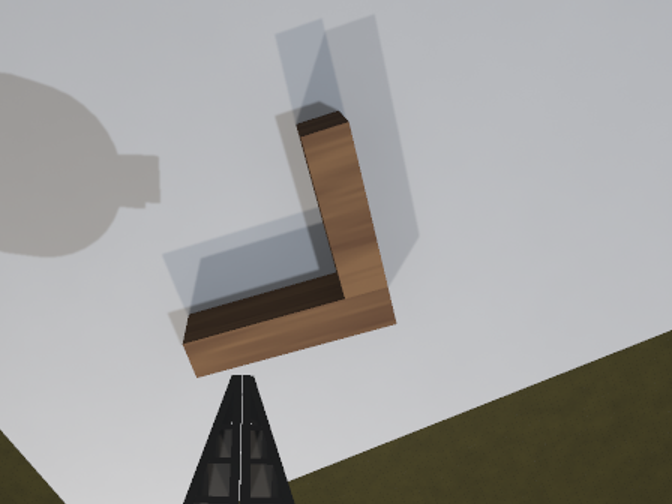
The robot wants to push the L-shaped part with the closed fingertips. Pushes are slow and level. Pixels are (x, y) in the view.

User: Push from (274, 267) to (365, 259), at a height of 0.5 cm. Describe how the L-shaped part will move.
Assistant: It slides along with almost no turn.
